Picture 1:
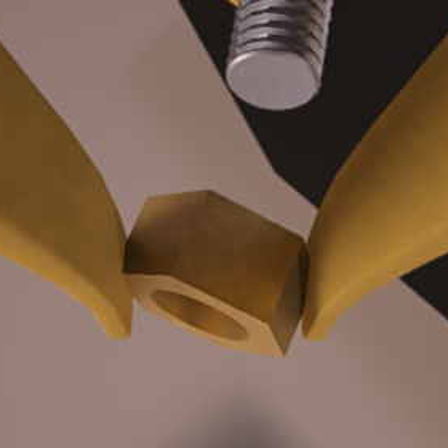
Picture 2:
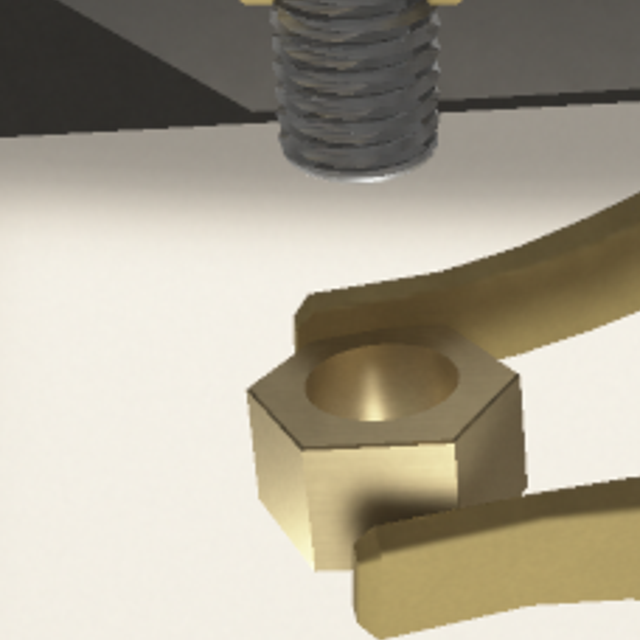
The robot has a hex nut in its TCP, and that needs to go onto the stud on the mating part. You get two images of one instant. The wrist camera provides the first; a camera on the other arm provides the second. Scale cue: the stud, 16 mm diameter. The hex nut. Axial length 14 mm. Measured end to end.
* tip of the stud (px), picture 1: [271, 83]
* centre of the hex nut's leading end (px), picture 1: [234, 239]
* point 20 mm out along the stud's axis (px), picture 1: [253, 194]
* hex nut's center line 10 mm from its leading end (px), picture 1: [209, 295]
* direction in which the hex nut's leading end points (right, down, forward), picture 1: [0.40, -0.90, 0.17]
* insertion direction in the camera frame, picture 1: [0.16, -0.97, 0.19]
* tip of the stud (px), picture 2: [359, 144]
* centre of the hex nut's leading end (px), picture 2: [381, 379]
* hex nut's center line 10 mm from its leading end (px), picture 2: [389, 463]
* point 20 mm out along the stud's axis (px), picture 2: [365, 308]
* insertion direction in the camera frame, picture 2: [-0.03, -0.90, -0.43]
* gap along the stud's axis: 28 mm
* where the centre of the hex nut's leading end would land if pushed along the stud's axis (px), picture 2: [375, 152]
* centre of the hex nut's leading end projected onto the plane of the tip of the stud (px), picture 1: [261, 78]

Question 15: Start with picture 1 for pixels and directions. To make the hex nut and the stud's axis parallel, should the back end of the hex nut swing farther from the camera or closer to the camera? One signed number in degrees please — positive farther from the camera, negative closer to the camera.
-0.2

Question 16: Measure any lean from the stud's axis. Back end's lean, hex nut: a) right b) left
b

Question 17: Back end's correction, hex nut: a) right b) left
a

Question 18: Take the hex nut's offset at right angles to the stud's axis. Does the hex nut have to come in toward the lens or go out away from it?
out

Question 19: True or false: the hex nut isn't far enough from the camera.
True

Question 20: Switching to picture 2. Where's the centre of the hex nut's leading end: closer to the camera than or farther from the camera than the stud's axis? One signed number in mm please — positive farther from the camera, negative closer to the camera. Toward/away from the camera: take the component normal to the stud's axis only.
-2

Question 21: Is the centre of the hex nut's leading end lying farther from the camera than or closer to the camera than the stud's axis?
closer
